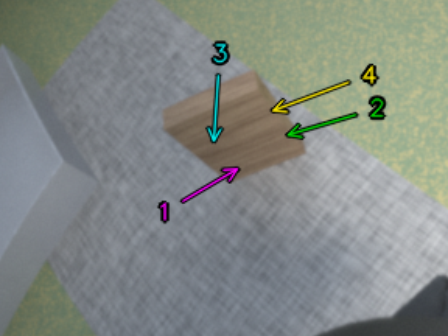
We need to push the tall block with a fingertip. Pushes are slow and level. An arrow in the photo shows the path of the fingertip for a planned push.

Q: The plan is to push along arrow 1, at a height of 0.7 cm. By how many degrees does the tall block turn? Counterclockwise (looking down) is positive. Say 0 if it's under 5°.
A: 0
